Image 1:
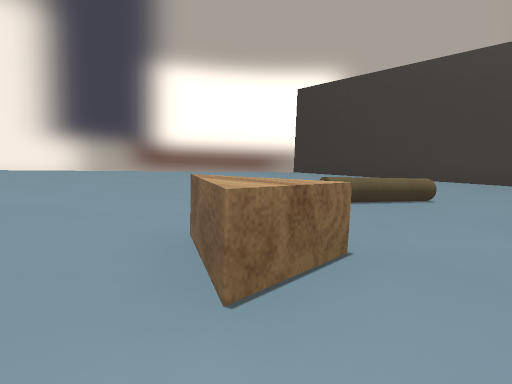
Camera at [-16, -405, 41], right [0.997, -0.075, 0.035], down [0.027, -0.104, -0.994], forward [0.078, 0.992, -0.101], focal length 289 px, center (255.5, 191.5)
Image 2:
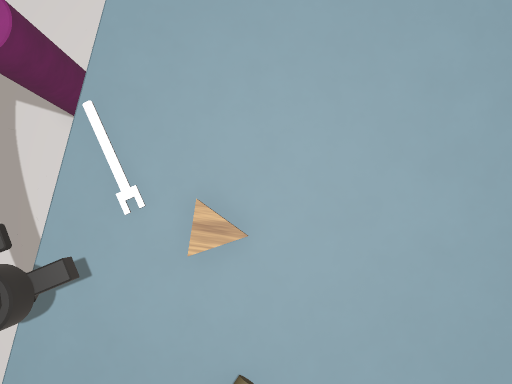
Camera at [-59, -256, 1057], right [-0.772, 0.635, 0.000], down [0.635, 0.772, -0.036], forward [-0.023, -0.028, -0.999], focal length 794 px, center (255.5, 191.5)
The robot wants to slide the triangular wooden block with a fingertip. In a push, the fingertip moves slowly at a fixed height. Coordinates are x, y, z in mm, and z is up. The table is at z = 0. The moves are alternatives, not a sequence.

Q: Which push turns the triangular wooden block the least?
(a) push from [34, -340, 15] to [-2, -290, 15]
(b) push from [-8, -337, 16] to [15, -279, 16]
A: (a)
